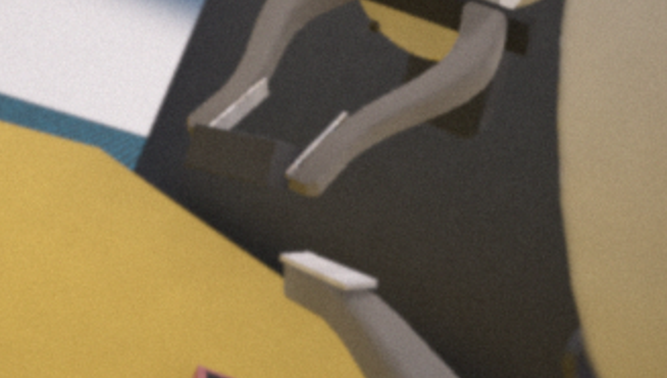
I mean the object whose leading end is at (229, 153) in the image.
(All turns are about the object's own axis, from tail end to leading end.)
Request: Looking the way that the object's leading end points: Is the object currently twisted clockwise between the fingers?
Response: yes

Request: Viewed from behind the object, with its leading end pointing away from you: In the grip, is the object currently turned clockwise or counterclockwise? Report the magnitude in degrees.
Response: clockwise, 12.5°
